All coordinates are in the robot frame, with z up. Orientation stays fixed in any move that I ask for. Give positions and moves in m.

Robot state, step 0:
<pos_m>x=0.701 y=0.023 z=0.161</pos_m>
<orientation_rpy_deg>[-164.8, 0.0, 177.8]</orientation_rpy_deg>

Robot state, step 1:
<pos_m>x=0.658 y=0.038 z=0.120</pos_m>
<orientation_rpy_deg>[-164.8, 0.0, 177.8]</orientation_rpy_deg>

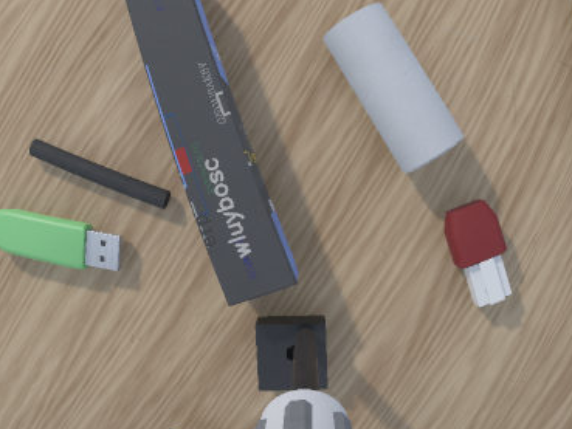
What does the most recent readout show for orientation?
[-164.8, 0.0, 177.8]

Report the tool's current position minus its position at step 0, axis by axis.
x=-0.043 y=0.015 z=-0.041
